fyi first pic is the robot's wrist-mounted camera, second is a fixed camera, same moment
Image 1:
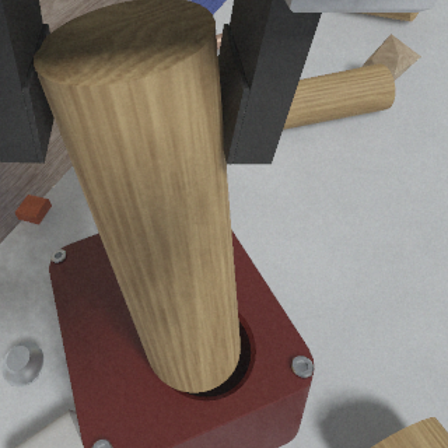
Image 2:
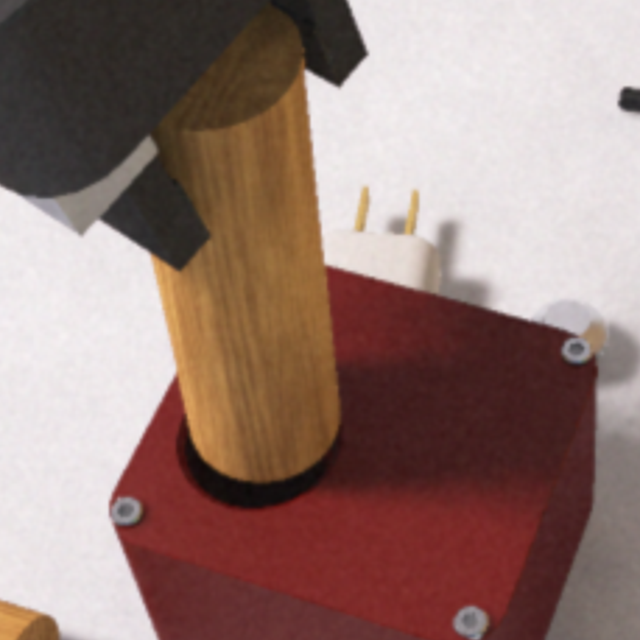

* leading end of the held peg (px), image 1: [192, 342]
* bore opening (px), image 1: [202, 344]
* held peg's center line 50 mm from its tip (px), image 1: [170, 248]
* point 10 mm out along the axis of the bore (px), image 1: [200, 330]
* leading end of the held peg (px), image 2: [264, 415]
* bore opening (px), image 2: [259, 437]
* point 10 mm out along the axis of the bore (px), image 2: [253, 411]
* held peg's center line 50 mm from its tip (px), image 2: [241, 271]
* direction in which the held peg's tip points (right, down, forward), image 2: [0.02, 0.59, 0.81]
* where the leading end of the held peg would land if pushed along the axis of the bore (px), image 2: [267, 425]
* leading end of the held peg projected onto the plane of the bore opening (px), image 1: [193, 347]
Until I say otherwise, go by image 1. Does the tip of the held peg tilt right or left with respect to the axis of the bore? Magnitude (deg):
right, 1°
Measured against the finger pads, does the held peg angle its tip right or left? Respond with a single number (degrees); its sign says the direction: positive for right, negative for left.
11
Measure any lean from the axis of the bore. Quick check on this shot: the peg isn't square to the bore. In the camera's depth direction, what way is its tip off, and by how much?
Toward the camera, 2°
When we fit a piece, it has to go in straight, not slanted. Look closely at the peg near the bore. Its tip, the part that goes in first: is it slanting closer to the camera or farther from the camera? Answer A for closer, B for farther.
A
